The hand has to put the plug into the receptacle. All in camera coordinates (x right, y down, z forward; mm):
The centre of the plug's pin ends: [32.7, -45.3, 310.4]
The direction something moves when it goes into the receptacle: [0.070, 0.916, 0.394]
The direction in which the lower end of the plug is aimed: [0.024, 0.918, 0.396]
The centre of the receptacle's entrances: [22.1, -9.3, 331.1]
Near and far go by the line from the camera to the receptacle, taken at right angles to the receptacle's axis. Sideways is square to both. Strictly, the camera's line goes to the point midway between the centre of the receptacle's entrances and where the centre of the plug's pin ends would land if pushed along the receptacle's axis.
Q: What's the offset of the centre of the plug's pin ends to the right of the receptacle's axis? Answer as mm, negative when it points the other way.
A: 13.7
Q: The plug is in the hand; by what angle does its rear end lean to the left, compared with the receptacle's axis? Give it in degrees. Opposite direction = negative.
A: -3
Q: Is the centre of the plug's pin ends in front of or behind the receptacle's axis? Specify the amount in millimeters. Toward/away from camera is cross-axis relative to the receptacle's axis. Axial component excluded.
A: In front, 3.8 mm
